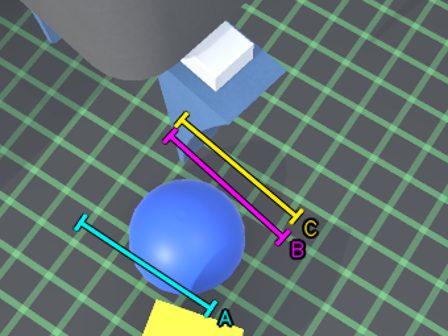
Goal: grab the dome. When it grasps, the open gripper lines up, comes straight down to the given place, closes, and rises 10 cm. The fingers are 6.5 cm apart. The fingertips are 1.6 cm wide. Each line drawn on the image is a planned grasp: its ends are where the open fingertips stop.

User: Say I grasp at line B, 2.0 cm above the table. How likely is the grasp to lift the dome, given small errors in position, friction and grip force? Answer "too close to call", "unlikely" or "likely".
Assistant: unlikely
